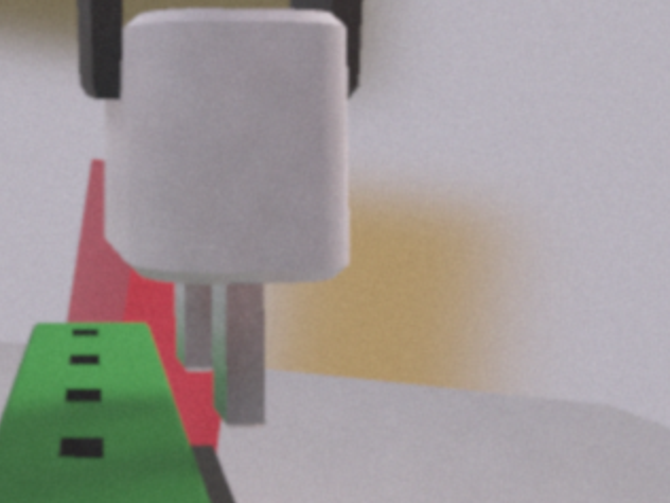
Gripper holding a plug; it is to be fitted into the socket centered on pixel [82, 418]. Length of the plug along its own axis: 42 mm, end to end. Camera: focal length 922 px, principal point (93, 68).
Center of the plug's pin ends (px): (214, 390)
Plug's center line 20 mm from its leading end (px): (213, 216)
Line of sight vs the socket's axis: 75°
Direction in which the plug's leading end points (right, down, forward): [0.00, 1.00, -0.06]
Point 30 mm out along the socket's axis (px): (83, 160)

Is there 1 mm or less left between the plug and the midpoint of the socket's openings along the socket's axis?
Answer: No
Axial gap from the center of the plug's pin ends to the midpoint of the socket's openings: 3.5 mm
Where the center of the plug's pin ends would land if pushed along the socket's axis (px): (215, 421)

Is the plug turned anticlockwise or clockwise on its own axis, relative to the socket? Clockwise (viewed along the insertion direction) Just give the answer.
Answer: Anticlockwise

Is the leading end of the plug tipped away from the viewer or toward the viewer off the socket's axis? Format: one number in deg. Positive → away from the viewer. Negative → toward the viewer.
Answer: 2

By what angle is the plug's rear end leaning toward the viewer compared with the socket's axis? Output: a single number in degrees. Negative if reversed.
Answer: 2

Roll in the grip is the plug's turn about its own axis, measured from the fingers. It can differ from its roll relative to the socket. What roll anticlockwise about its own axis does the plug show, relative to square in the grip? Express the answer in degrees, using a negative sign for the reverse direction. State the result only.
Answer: -1

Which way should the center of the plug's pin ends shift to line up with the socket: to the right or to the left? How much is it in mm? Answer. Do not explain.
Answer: Left, 15.4 mm

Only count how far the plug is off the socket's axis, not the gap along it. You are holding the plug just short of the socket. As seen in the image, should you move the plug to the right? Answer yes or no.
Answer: No

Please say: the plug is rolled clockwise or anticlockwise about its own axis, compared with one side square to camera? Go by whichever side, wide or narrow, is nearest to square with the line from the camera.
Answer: Anticlockwise
